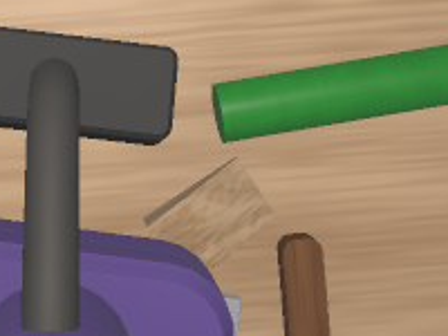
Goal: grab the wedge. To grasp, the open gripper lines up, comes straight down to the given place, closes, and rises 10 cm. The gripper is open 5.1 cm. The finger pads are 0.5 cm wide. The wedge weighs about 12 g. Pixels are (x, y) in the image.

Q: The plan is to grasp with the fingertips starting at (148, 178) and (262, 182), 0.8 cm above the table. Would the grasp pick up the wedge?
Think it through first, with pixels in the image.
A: Way in: clear.
The fingers overlap it by 0.3 cm from their tips.
They meet a corner or a slope.
That's too steep for friction to hold.
Answer: No.
